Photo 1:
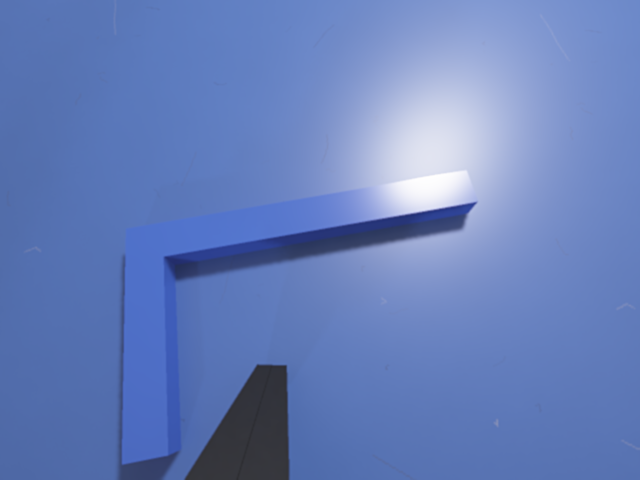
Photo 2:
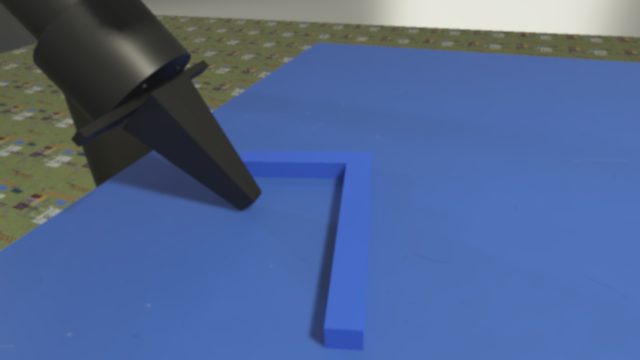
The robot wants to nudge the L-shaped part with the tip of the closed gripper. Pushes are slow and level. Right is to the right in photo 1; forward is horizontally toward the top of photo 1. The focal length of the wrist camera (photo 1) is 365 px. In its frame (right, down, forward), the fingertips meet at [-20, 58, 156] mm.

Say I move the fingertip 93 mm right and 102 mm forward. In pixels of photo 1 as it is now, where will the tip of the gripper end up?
[460, 168]

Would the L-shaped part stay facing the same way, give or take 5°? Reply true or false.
false

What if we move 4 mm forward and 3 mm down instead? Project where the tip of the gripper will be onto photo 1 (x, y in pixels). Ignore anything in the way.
[274, 367]

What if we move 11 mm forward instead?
[274, 350]

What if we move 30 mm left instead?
[202, 376]
